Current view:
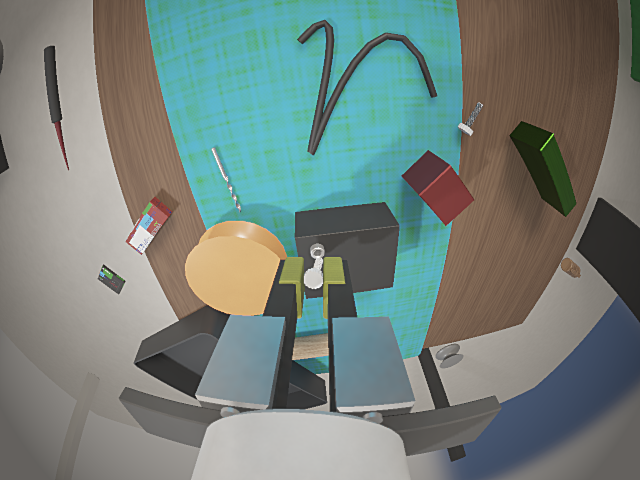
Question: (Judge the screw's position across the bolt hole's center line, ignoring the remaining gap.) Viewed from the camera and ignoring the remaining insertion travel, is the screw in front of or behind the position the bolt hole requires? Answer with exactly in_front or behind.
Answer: behind
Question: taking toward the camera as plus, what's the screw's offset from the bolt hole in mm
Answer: -4.4 mm
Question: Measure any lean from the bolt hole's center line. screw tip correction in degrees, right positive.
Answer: -10.6
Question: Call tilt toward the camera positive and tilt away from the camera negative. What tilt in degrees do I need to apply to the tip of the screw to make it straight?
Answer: +14.2°
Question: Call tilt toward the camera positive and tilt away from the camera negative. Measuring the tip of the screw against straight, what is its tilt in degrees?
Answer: -14.2°
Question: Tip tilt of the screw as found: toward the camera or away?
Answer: As found, the tip is tilted 14.2° away from the camera.
